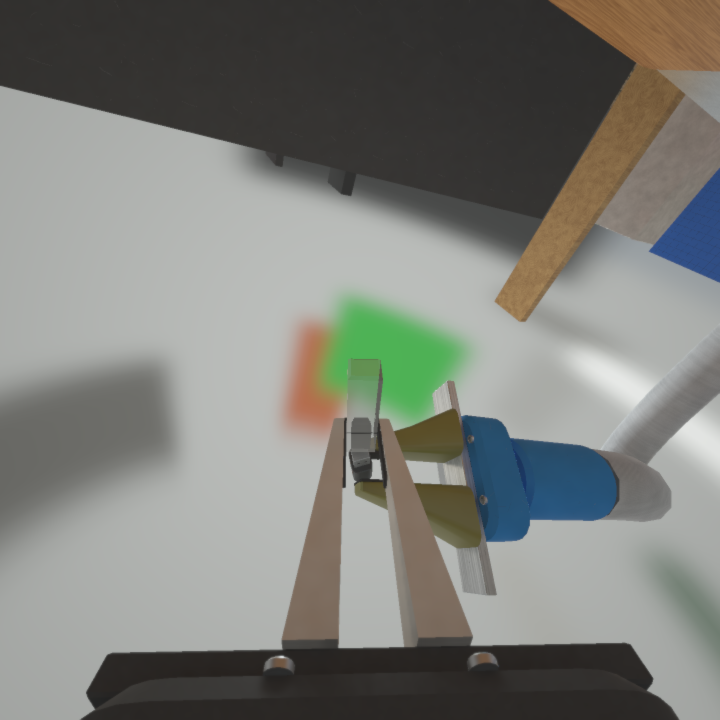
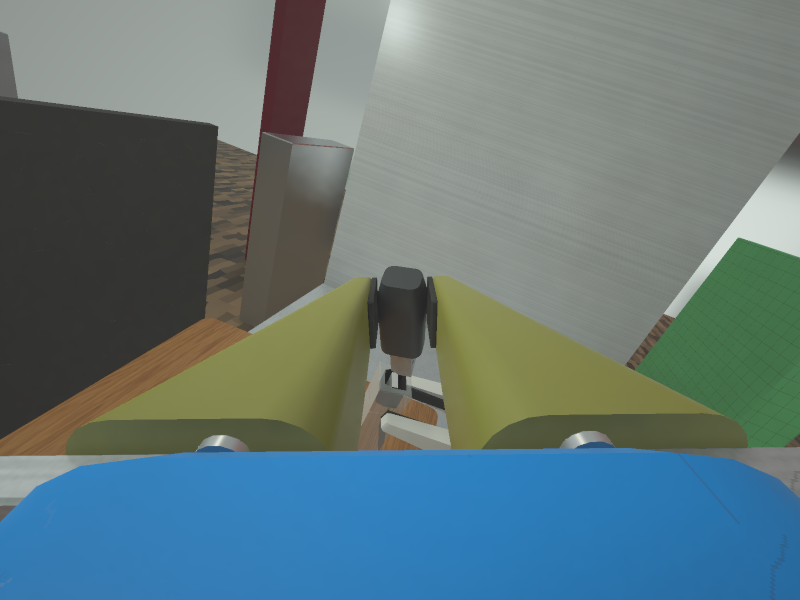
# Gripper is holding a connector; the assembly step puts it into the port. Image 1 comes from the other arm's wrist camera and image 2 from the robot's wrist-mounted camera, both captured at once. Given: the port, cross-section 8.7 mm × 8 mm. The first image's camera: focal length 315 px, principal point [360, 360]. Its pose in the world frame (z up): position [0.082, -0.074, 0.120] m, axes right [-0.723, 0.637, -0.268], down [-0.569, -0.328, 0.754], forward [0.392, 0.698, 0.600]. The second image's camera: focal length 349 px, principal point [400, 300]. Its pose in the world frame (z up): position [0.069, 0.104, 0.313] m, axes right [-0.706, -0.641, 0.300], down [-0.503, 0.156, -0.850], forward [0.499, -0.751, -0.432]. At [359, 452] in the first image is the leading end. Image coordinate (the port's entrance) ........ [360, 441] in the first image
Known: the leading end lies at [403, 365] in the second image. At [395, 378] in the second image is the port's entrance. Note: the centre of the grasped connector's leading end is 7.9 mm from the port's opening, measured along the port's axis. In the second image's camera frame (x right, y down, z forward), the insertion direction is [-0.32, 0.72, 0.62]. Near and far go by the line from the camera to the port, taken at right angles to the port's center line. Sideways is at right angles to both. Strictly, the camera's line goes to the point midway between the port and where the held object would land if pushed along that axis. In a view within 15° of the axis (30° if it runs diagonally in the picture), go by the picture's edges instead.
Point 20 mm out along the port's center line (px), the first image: [358, 466]
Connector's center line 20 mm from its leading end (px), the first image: [360, 462]
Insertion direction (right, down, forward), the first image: [0.04, -0.78, -0.62]
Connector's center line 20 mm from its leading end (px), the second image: [402, 327]
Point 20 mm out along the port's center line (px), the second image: [414, 342]
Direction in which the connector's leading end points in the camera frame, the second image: [0.01, 0.71, 0.71]
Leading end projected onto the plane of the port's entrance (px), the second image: [396, 379]
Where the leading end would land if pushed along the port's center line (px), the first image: [360, 441]
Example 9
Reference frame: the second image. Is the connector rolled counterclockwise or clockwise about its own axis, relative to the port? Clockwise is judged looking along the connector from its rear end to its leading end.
Clockwise
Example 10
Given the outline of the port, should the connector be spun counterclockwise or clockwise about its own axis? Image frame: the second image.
Counterclockwise
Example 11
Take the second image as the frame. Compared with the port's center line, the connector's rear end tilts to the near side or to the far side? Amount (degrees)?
11 degrees to the near side
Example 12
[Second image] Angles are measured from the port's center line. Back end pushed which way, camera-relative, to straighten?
Away from the camera.
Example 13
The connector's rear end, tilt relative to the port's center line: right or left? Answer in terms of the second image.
Left
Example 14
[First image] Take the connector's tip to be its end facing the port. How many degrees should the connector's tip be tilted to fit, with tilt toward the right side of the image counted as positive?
2°
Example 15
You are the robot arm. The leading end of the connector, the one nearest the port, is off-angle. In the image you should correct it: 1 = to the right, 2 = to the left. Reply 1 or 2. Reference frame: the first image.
1
